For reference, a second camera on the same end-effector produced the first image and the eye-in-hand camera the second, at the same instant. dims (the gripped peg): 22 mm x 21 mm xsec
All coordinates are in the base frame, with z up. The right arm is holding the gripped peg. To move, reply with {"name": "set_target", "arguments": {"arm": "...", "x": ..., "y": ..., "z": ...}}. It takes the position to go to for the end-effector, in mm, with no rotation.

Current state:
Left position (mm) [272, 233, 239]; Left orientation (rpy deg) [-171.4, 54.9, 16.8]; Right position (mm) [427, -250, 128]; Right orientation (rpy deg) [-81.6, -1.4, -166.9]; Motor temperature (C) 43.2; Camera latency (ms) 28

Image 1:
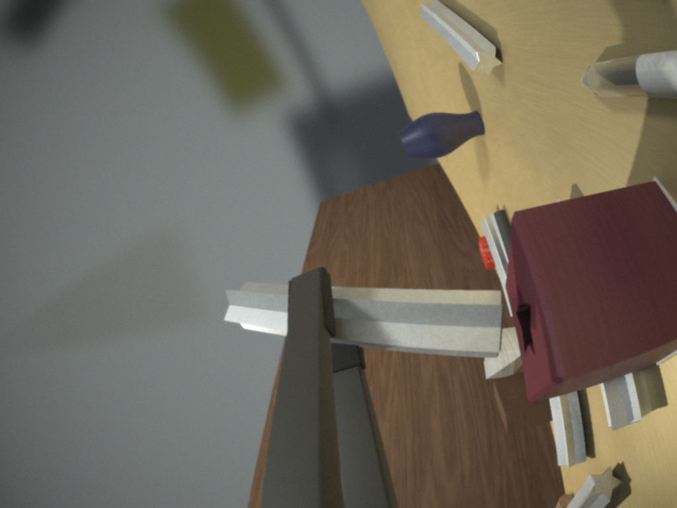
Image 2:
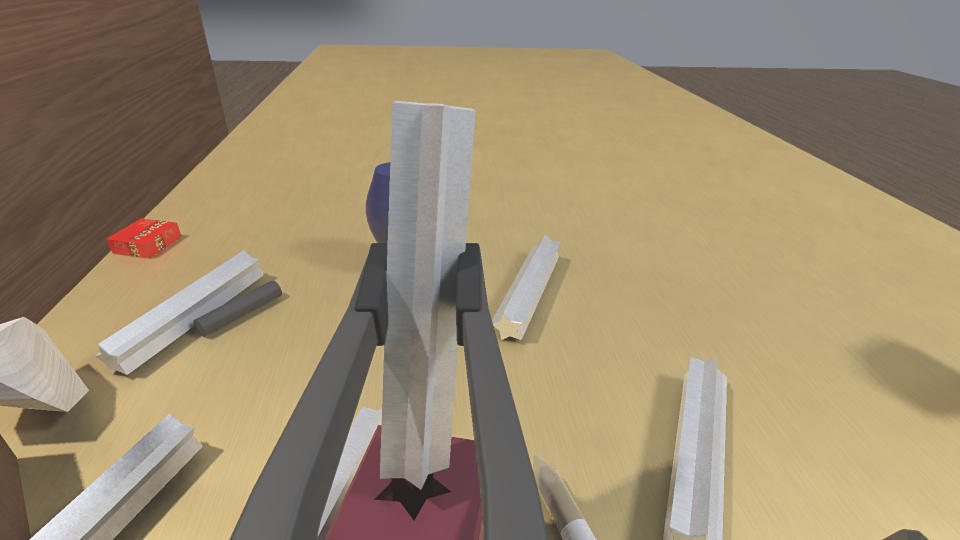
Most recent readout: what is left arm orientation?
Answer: [-171.4, 54.9, 16.8]
